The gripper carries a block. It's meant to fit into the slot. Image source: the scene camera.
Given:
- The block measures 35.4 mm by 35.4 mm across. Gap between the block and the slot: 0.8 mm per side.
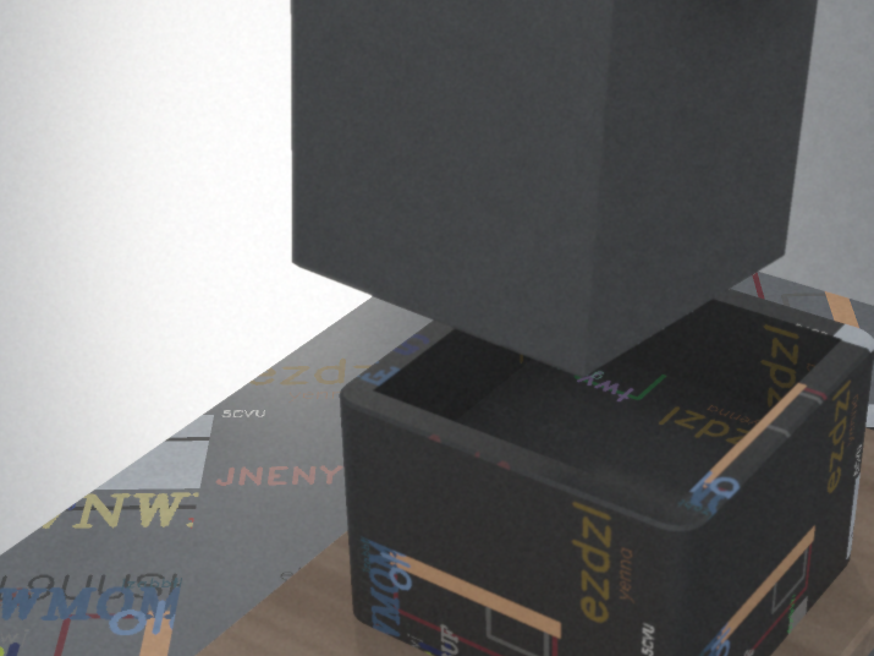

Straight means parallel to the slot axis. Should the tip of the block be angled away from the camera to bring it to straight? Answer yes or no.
yes
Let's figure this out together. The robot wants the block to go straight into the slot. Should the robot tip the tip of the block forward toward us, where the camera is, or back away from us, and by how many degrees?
Back away from us, 5 degrees.
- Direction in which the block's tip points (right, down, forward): [-0.02, 0.89, 0.46]
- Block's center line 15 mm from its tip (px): (549, 122)
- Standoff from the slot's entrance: 17.3 mm
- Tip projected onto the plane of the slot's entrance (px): (539, 407)
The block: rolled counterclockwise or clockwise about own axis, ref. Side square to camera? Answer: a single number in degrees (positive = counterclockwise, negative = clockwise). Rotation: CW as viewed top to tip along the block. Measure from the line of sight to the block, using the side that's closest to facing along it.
-35
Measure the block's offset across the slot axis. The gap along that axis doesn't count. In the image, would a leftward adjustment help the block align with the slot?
No
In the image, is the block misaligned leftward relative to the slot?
Yes
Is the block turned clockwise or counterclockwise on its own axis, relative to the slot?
Clockwise
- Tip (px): (540, 264)
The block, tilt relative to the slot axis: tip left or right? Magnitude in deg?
3° left
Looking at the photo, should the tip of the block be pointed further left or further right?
It should be pointed further right.
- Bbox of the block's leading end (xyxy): [299, 174, 776, 377]
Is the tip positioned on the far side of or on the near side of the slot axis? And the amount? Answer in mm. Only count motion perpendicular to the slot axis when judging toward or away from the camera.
8.8 mm to the near side
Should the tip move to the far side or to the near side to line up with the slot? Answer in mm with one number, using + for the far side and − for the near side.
8.8
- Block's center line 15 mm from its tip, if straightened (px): (541, 127)
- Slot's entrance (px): (610, 364)
